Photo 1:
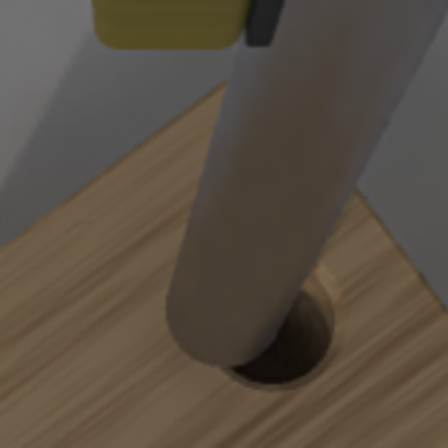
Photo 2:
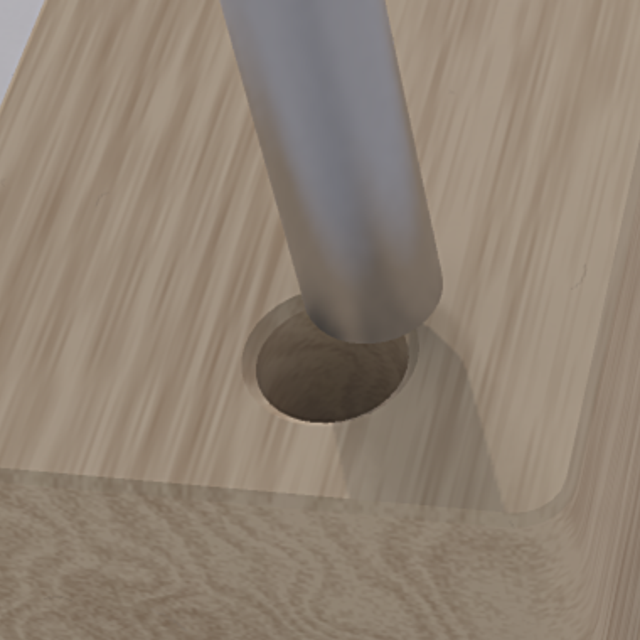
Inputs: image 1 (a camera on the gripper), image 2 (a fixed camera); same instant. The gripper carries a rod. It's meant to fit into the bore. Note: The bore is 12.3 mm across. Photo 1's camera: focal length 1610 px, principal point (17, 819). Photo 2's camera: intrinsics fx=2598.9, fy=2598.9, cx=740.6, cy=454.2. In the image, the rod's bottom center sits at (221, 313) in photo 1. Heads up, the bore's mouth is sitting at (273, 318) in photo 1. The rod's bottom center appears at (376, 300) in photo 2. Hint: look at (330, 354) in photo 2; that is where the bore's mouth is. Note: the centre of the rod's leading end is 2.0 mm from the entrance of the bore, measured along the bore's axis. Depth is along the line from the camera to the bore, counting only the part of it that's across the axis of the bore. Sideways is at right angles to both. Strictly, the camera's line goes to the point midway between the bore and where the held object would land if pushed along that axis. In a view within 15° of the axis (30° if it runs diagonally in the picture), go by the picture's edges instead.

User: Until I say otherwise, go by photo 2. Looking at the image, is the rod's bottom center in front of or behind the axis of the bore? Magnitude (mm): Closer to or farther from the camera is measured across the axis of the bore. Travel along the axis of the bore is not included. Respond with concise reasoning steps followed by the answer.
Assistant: Photo 2: bottom at (376, 300), bore at (330, 354)
Photo 1: bottom at (221, 313), bore at (273, 318)
Let g be the gap along the axis, d the offset away from photo 2's camera, and s the offset to the right in photo 2
s ≈ 4.6 mm
In photo 2 it looks 3.3 mm out along the axis: 0.64 g + 0.76 d - 0.01 s = 3.3
In photo 1 it looks -1.7 mm out along the axis: 0.33 g - 0.94 d + 0.04 s = -1.7
Solving: g = 2.0 mm, d = 2.7 mm
Answer: behind, 2.7 mm

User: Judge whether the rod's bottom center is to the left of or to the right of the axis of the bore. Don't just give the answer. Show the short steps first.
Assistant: Bottom at (376, 300), bore at (330, 354)
Gap along the axis ≈ 2.0 mm
Pushed straight in, it lands at (379, 316)
Its miss has a component of 57.6 px to the right
Scale that way ≈ 12.58 px/mm
Offset = 57.6 / 12.58 = 4.6 mm
Answer: right

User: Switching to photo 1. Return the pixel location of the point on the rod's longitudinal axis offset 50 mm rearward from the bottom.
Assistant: (319, 71)

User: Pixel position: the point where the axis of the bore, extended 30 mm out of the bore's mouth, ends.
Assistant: (334, 200)

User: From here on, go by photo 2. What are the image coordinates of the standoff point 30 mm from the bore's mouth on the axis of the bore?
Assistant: (258, 89)

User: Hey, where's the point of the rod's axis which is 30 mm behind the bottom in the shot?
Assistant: (310, 28)

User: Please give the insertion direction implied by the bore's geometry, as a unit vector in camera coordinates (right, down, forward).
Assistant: [0.04, 0.59, 0.80]

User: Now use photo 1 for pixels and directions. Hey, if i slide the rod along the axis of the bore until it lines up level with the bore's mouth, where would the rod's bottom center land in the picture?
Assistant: (219, 319)
